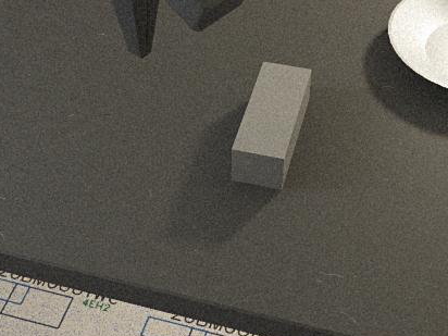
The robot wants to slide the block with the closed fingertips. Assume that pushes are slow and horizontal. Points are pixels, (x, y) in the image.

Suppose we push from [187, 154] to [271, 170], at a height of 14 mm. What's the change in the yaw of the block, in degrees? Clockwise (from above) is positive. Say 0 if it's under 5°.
-31

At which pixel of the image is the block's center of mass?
[272, 123]

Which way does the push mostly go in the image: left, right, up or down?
right
